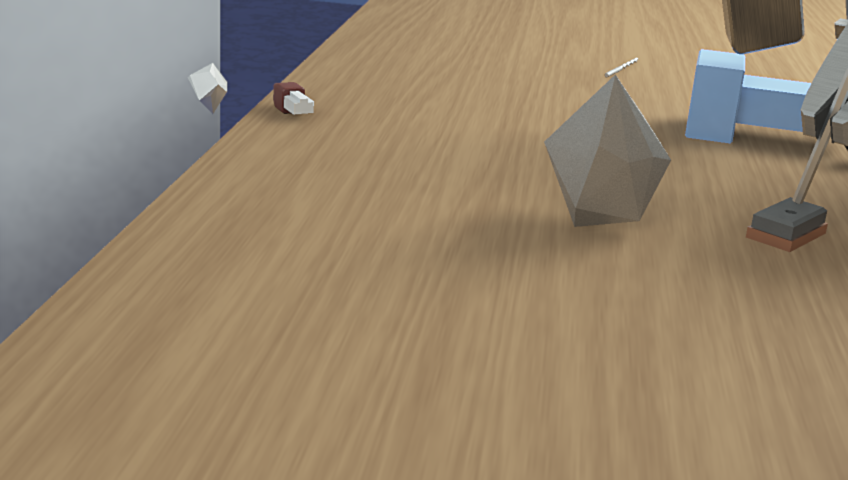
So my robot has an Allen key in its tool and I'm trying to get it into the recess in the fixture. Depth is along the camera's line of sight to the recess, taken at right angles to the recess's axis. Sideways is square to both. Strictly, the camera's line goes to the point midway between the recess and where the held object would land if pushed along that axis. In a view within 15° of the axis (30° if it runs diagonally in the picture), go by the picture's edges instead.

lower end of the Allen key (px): [797, 202]
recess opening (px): [791, 211]
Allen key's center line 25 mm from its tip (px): [818, 152]
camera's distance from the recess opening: 52.8 cm
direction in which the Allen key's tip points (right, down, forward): [-0.20, 0.85, 0.49]
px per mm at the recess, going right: 2.4
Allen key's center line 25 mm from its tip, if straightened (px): [808, 148]
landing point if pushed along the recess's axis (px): [795, 209]

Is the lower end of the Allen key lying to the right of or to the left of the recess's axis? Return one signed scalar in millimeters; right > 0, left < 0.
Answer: 1.6

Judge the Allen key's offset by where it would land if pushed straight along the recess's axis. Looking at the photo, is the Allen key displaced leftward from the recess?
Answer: No

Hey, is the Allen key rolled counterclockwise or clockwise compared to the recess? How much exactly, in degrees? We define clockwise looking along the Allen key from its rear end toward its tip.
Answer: Unclear from this view: somewhere between 18° clockwise and 24° counterclockwise. I'd look again from closer, or from another side.

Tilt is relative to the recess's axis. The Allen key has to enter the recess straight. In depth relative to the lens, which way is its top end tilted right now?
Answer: Toward the lens

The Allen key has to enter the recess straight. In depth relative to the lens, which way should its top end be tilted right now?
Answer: Away from the lens

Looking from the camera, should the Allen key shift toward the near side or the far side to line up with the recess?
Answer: Near side

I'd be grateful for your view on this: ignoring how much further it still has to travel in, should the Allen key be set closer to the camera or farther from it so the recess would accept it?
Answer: closer

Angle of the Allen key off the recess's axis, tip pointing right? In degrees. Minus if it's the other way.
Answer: -10
